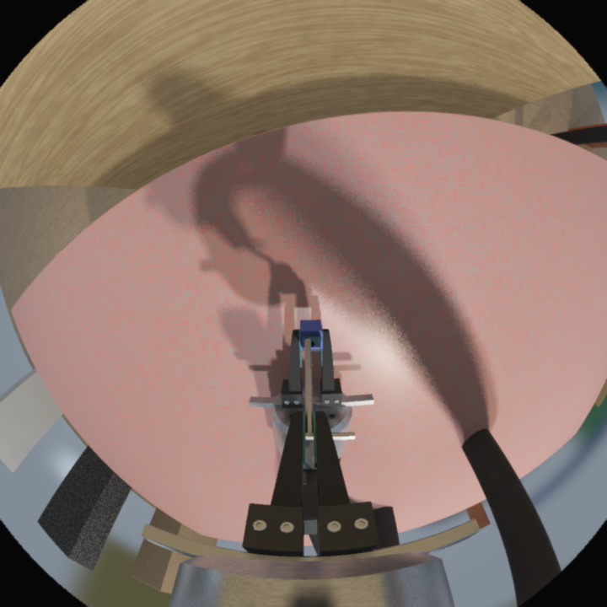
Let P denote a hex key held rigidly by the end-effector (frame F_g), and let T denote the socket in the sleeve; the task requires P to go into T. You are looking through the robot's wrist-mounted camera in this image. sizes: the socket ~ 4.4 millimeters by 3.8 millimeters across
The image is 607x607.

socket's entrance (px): (311, 344)
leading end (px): (307, 340)
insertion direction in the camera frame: [0.01, -0.33, 0.94]
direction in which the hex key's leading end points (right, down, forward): [0.00, -0.62, 0.79]
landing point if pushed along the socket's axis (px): (307, 338)

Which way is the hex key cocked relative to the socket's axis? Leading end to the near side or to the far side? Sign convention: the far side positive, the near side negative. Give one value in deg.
-19

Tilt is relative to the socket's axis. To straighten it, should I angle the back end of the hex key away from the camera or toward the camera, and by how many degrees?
Toward the camera, 19 degrees

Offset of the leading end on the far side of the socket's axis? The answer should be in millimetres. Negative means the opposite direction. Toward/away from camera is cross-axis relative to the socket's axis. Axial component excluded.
-5

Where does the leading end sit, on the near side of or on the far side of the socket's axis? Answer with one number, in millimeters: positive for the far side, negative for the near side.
-5

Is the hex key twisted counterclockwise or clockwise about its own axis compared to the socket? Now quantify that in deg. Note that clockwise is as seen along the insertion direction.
Can't tell exactly from this view: probably between 15° clockwise and 31° counterclockwise. A closer look or another angle would help.
